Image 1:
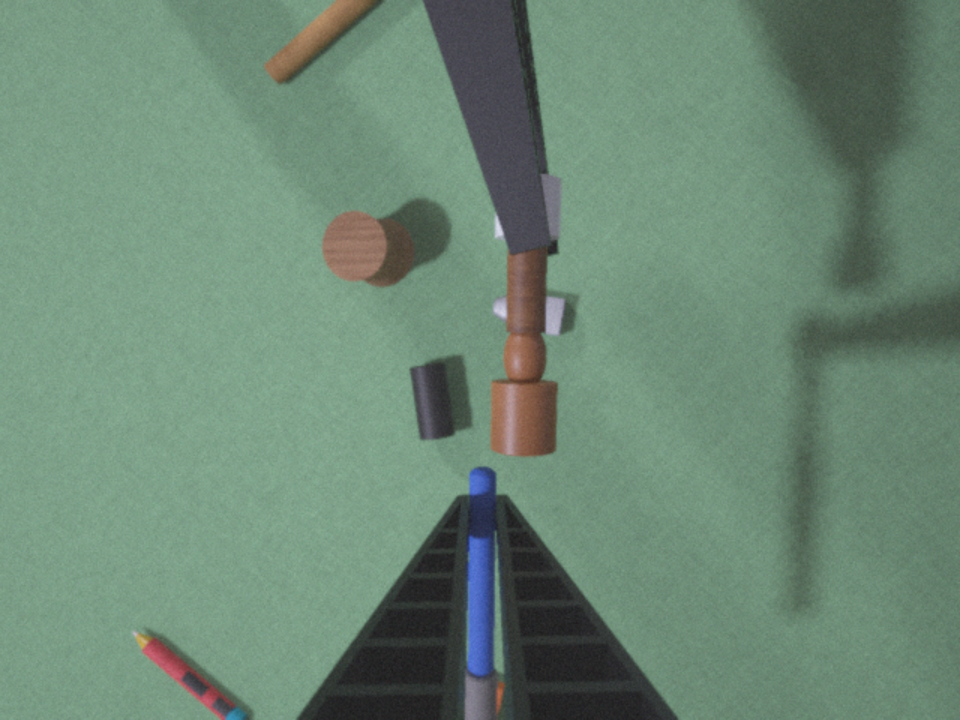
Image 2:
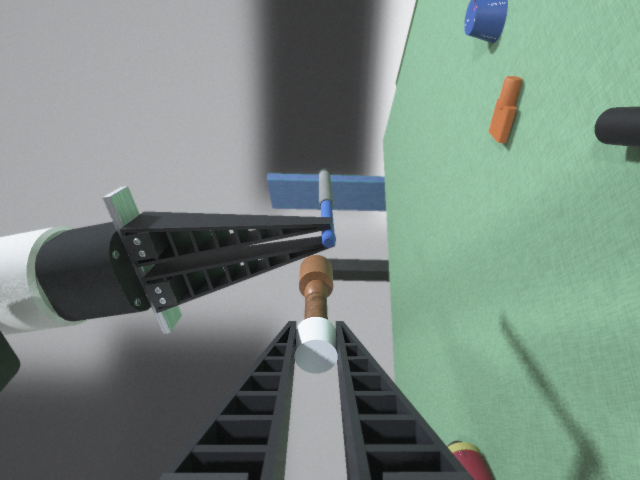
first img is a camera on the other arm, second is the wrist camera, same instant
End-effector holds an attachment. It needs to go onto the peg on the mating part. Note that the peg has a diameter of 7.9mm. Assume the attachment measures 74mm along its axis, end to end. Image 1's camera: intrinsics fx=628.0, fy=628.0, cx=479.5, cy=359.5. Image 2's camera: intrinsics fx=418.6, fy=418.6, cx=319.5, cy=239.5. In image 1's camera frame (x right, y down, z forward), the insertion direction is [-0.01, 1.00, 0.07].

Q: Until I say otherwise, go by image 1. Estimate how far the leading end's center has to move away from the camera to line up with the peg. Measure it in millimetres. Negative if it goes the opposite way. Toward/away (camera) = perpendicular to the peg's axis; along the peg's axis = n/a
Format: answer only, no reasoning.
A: 9.5
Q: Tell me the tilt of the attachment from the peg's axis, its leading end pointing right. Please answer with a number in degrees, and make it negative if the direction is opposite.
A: -0.4
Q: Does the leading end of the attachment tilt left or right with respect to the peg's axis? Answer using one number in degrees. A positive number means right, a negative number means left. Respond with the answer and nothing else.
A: -0.4
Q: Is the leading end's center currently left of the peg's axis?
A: no
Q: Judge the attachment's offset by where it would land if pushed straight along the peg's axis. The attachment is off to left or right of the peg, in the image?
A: Right
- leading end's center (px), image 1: (523, 449)
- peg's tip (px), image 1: (483, 468)
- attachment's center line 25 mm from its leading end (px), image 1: (525, 360)
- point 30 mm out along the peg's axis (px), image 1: (484, 367)
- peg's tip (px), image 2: (328, 242)
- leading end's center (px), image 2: (316, 268)
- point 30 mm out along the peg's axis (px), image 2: (330, 267)
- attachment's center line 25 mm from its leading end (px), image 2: (316, 292)
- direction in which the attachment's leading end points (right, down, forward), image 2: [-0.01, -0.43, 0.90]
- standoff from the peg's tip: 7.9 mm
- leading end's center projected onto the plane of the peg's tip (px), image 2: (316, 262)
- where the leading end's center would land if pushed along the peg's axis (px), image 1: (522, 477)
